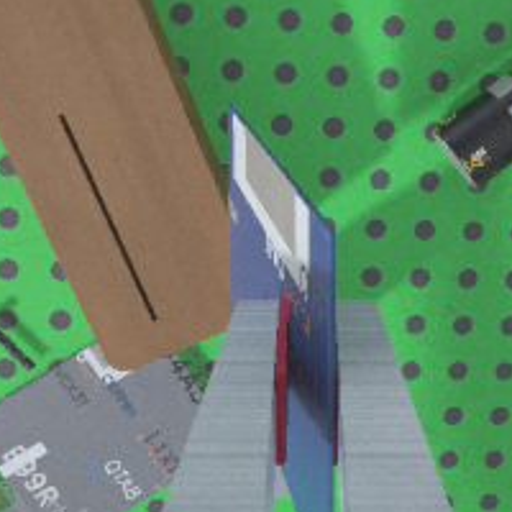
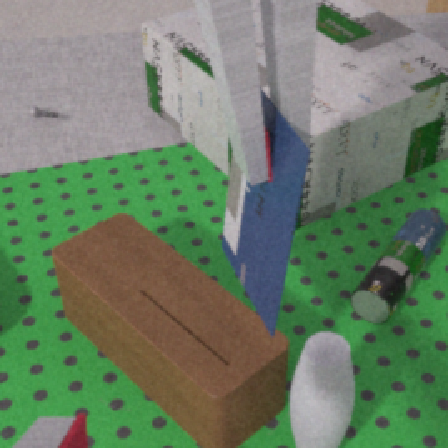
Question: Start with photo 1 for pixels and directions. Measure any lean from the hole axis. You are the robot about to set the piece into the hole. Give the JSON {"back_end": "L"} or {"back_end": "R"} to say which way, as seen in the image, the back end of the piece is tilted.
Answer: {"back_end": "R"}
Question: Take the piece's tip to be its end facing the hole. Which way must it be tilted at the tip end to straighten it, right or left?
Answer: right
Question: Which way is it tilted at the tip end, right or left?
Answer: left
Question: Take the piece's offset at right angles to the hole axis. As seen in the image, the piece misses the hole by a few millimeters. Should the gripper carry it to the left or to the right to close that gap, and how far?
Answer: To the left, 27.7 mm
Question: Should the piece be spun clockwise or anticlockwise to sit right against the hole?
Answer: anticlockwise
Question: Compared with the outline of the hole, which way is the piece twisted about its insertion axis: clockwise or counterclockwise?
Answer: It's twisted clockwise.
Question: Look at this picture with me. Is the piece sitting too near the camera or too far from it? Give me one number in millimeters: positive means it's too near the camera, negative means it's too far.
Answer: +4.1 mm
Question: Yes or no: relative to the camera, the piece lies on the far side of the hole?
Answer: No
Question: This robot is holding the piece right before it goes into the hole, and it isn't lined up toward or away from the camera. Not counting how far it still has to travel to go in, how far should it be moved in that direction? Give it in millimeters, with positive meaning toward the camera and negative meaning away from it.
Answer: -4.1 mm
